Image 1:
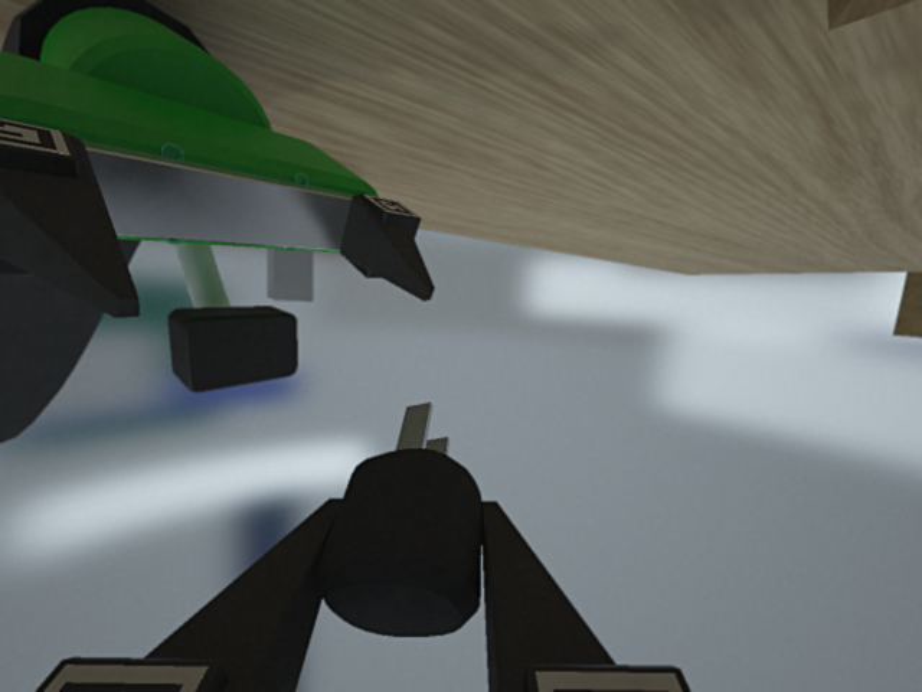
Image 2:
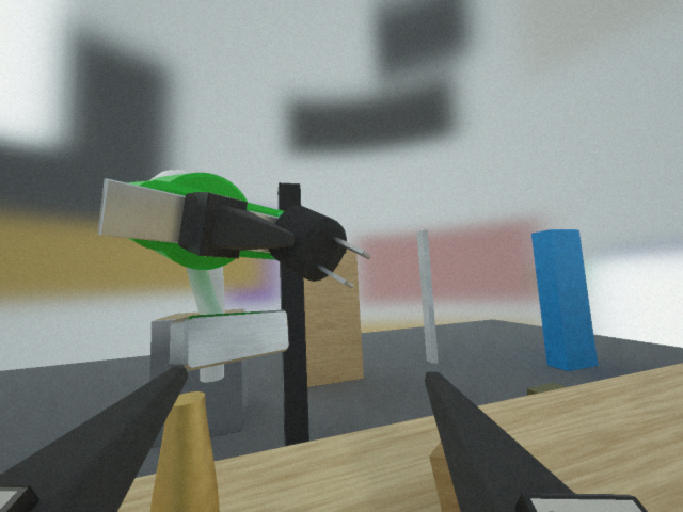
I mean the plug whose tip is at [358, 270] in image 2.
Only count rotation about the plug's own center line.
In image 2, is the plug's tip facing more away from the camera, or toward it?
toward
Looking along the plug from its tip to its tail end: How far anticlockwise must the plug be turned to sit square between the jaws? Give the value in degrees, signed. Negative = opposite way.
19
